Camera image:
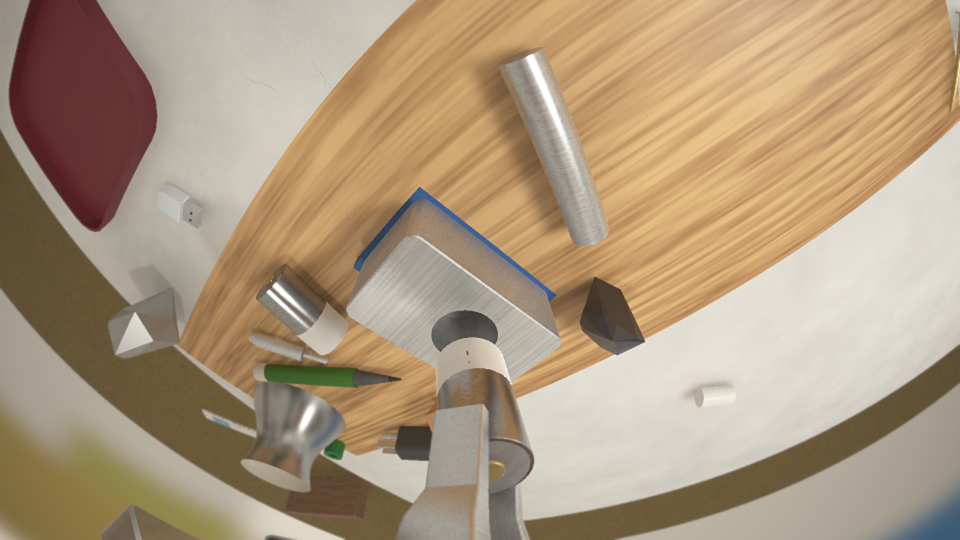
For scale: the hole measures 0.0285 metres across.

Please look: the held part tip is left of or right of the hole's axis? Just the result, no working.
right
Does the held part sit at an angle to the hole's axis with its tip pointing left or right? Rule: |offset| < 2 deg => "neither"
left
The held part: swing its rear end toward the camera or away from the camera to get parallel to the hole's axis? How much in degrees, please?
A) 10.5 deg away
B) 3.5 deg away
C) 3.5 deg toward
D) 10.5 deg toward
A
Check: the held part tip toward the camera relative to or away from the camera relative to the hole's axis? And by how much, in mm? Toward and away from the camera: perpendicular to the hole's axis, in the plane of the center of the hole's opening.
toward, 4 mm
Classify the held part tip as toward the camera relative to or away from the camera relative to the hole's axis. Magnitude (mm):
toward, 4 mm
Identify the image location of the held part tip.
[470, 366]
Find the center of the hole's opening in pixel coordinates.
[464, 336]
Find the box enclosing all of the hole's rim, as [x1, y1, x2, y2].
[431, 310, 497, 359]
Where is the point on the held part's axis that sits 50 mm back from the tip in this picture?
[488, 469]
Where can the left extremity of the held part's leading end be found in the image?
[435, 368]
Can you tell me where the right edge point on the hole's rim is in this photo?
[498, 335]
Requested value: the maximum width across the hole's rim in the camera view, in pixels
67 px
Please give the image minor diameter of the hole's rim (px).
49 px
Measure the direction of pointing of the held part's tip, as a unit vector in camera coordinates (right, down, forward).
[-0.12, -0.37, 0.92]
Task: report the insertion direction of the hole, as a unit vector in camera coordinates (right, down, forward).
[-0.05, -0.54, 0.84]
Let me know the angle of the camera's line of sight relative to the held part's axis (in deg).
36.5 deg
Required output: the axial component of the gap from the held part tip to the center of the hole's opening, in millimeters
22 mm
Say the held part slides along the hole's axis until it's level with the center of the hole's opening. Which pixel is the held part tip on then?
[468, 328]
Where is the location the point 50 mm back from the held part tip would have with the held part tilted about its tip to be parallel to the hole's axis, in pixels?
[474, 486]
